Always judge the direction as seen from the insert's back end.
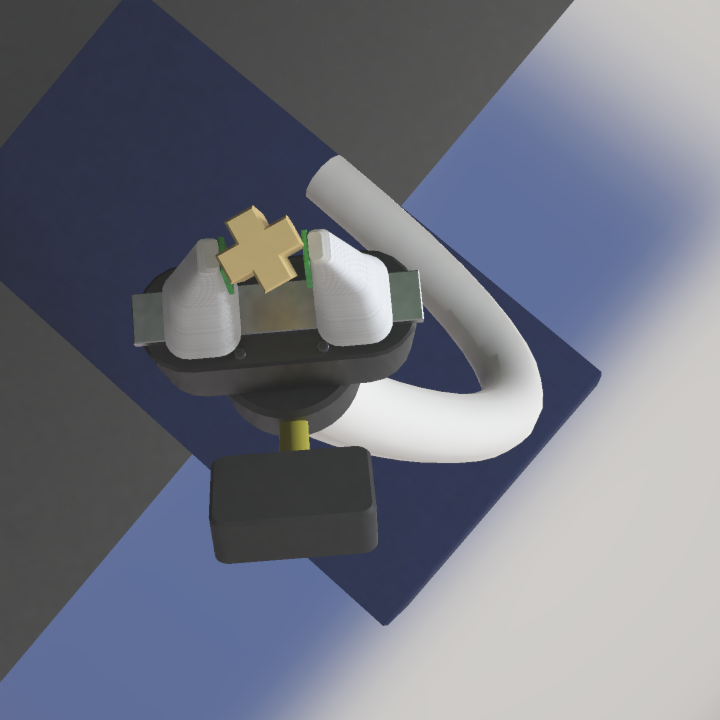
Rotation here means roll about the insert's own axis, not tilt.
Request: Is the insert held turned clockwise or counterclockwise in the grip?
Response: clockwise
